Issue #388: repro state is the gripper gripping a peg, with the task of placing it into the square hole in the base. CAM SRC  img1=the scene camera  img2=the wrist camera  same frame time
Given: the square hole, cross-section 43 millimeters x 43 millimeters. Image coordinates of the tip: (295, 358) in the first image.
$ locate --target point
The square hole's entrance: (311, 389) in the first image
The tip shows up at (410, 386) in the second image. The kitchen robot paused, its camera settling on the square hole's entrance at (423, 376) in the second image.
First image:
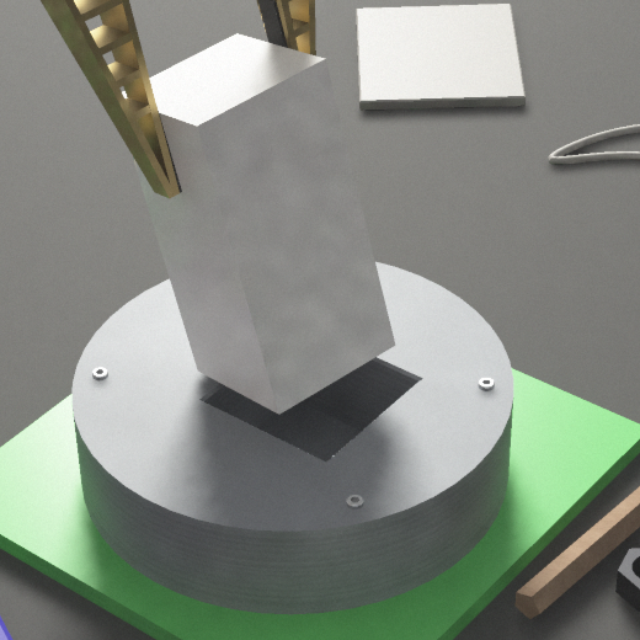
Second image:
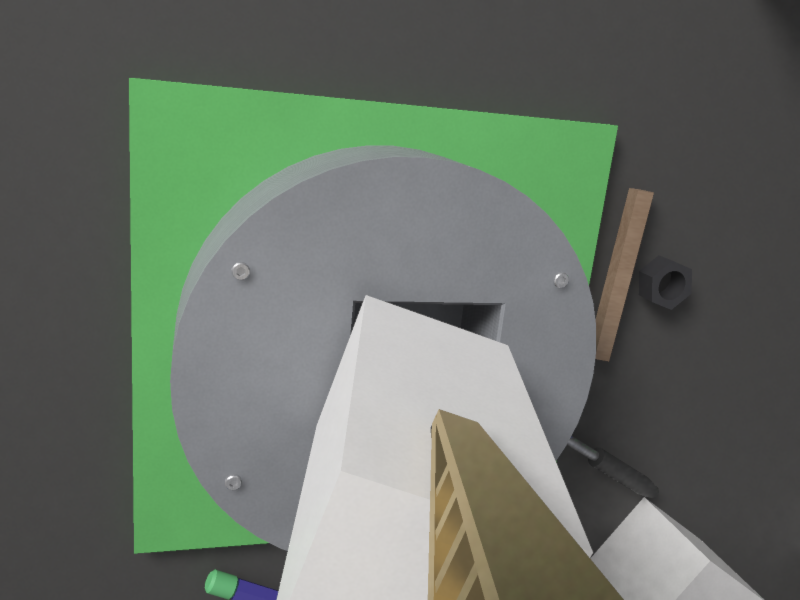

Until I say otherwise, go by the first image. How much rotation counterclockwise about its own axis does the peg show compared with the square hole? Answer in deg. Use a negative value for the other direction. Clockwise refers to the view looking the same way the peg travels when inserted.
-15
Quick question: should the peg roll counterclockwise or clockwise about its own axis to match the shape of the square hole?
Counterclockwise
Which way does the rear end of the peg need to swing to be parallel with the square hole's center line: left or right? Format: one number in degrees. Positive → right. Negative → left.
+12
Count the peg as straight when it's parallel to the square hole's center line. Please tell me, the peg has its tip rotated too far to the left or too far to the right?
Too far to the right.
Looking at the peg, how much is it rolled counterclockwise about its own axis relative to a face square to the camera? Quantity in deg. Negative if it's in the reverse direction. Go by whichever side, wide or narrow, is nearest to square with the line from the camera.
+29
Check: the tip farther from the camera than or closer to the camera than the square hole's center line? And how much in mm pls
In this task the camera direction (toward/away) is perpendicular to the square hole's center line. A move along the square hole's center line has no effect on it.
4.2 mm farther
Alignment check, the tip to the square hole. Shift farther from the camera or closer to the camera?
Closer
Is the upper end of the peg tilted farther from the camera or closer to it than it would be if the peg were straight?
farther
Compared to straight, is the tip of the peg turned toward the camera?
Yes
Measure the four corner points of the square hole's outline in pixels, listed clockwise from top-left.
(203, 399), (298, 324), (419, 378), (325, 459)
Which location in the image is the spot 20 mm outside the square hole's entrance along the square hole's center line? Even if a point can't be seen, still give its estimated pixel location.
(310, 332)
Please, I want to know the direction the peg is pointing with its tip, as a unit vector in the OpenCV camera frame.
[0.27, 0.82, 0.50]
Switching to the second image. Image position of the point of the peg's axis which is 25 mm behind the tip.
(412, 429)
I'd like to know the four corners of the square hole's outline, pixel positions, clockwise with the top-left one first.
(356, 303), (502, 306), (482, 440), (343, 446)
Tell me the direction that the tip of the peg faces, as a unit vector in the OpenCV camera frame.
[0.00, -0.30, 0.95]
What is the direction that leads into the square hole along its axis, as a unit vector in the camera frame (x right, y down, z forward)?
[-0.26, -0.30, 0.92]
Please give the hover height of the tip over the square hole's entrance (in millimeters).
7.8
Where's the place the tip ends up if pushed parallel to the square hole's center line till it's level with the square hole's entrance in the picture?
(403, 374)
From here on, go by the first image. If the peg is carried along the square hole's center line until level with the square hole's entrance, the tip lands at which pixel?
(295, 380)
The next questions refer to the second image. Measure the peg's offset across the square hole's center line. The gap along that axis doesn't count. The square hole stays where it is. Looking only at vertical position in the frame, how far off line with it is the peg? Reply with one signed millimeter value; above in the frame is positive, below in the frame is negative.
+1.2 mm
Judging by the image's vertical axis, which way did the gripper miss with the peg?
Up
